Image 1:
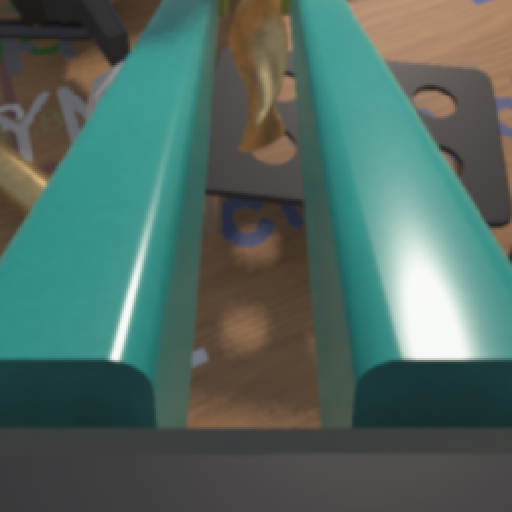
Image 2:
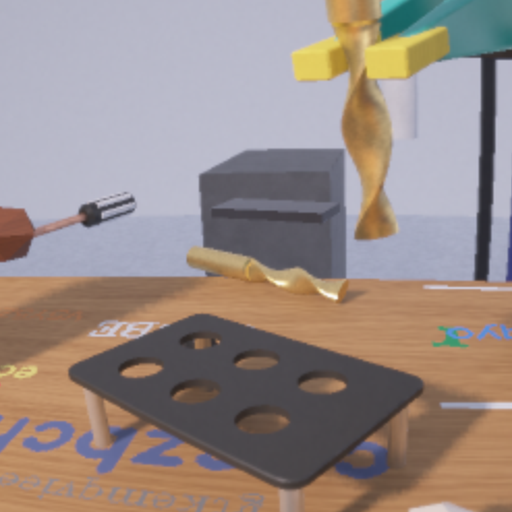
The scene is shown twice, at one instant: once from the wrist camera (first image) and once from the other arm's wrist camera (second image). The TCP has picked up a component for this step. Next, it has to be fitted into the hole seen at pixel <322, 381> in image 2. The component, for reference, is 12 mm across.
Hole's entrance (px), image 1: (273, 145)
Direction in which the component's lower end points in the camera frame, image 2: [0.13, 0.82, 0.56]
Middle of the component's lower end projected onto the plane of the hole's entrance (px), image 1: (262, 224)
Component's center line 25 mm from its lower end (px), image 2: (367, 141)
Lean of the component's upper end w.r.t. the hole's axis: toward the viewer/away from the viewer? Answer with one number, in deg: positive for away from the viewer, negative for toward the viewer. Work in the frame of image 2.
-14
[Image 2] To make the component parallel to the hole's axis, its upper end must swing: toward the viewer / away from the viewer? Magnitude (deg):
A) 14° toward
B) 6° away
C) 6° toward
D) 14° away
D
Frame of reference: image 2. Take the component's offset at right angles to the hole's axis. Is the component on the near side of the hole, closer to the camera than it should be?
No
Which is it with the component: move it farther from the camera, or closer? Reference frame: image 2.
Move it closer to the camera, 20 mm.
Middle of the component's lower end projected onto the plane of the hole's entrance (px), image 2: (375, 347)
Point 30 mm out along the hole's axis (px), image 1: (274, 65)
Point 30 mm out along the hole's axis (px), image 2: (320, 262)
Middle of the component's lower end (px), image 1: (262, 139)
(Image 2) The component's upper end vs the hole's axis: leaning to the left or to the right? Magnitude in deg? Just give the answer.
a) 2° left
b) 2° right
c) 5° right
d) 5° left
d
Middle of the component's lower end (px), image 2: (376, 234)
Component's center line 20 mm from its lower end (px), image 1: (258, 57)
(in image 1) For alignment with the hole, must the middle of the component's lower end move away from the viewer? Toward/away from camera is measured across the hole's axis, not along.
Yes
